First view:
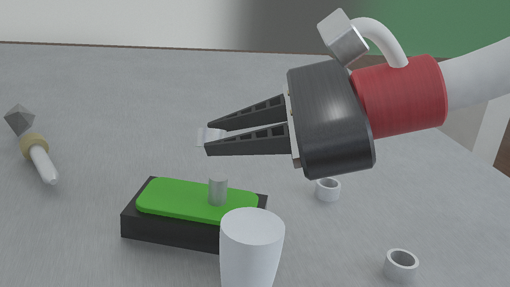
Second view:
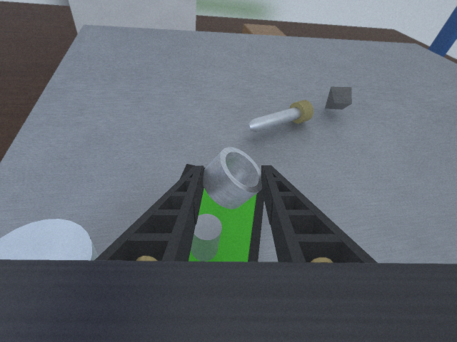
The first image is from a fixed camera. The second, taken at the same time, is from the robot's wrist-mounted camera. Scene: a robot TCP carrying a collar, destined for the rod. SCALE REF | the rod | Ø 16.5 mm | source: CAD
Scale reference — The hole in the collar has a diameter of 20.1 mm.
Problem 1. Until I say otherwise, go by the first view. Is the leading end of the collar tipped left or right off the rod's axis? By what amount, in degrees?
left, 1 deg

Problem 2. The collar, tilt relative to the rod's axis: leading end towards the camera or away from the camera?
towards

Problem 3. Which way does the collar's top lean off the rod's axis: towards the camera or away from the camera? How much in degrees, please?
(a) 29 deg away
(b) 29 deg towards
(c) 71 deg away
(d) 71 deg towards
a

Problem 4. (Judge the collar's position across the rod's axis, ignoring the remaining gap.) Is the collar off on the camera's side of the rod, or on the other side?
the other side

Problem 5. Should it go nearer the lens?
Yes
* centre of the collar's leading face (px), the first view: (209, 148)
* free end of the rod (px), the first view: (218, 176)
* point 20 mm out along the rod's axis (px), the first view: (220, 156)
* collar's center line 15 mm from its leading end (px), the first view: (211, 130)
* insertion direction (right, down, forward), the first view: [-0.10, 0.91, 0.41]
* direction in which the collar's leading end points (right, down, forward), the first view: [-0.07, 0.99, -0.08]
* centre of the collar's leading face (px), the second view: (223, 186)
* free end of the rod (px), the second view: (206, 226)
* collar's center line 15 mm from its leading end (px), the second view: (241, 169)
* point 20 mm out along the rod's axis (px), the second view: (209, 204)
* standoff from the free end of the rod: 23.6 mm
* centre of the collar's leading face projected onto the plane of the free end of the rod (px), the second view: (218, 213)
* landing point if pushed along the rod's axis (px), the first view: (208, 172)

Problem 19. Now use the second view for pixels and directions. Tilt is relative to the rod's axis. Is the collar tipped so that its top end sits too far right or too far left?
right

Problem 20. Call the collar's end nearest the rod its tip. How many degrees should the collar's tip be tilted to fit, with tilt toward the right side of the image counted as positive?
29°
